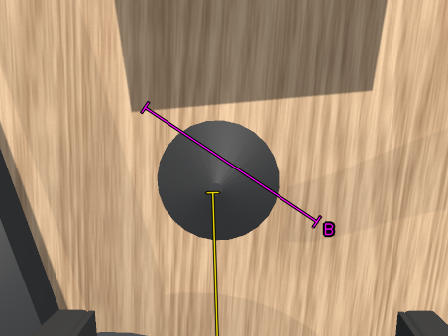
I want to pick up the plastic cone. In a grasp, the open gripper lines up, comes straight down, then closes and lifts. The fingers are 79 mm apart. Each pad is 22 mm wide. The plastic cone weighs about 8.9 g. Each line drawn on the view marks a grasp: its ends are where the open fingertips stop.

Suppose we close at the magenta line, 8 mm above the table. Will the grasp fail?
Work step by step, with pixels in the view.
Open fingertips: (145, 107) and (317, 221)
Way in: clear.
The fingers overlap it by 6 mm from their tips.
They meet a corner or a slope.
That's too steep for friction to hold.
Answer: Yes
